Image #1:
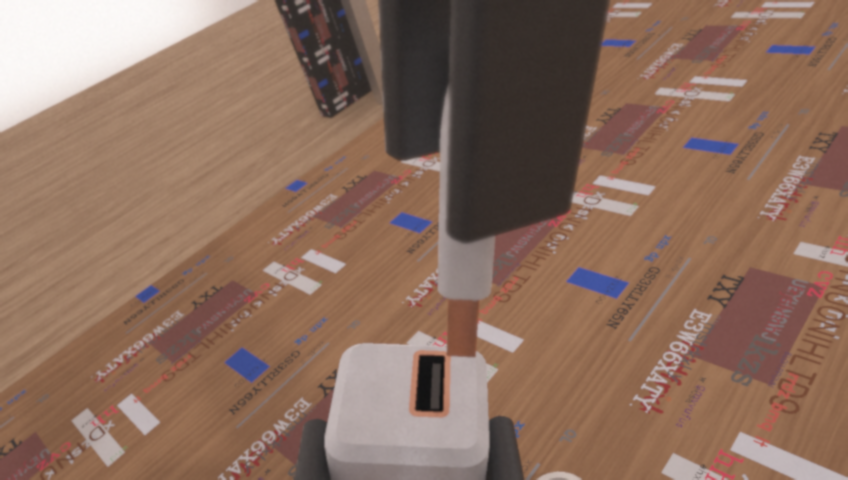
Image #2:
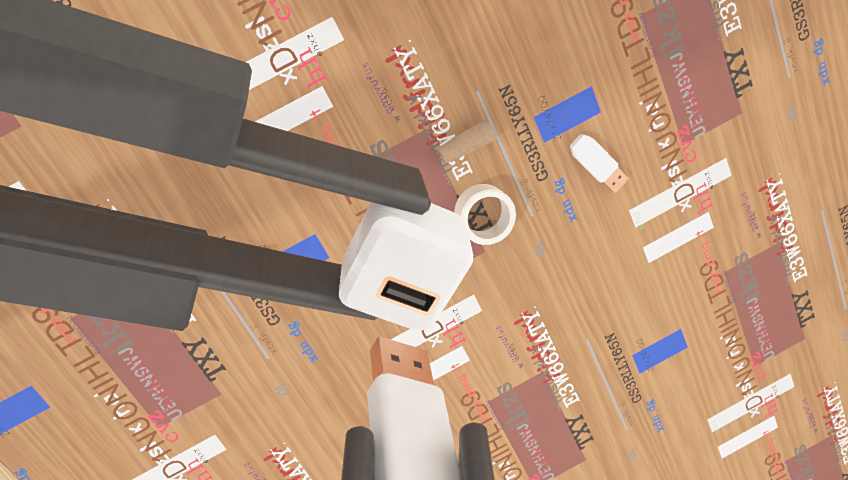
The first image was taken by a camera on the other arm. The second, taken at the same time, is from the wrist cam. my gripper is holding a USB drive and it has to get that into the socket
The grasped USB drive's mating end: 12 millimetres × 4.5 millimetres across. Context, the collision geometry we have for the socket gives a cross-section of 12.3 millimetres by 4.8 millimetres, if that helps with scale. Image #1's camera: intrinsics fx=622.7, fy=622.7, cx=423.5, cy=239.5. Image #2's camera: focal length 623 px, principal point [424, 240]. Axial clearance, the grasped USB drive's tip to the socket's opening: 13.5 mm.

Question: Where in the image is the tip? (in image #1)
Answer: [461, 331]
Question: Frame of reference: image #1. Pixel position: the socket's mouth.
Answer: [430, 382]
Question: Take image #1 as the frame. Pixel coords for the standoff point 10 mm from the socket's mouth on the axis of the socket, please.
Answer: [431, 343]
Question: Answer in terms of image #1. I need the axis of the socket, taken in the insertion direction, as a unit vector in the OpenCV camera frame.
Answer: [0.00, 0.78, 0.63]
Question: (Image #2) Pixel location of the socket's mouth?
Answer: [408, 296]
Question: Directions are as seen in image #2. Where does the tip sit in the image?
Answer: [398, 349]
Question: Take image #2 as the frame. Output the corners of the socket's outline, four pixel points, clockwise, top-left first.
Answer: [388, 279], [436, 297], [427, 312], [379, 295]
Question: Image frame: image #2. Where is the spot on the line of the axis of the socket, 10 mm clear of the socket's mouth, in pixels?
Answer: [409, 323]
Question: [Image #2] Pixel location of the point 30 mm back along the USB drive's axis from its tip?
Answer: [416, 468]
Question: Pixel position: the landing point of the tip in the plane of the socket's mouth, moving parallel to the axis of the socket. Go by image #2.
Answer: [397, 311]
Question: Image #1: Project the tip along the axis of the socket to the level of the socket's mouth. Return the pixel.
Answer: [458, 385]
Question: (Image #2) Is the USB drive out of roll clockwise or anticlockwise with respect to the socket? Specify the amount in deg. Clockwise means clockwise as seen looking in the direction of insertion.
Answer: clockwise, 1 deg
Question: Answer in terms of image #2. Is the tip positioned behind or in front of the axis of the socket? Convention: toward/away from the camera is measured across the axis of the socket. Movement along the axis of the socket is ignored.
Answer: behind
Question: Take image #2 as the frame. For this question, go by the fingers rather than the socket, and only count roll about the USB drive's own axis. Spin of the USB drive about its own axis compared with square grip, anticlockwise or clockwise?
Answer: clockwise
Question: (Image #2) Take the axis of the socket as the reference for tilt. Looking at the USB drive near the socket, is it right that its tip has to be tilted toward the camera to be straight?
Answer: No
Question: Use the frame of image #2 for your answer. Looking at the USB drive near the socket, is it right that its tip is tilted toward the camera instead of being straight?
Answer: Yes
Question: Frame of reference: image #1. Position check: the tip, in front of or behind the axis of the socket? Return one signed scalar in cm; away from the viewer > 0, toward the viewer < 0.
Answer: -0.04
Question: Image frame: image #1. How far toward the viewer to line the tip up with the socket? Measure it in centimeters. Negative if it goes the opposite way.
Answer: -0.04
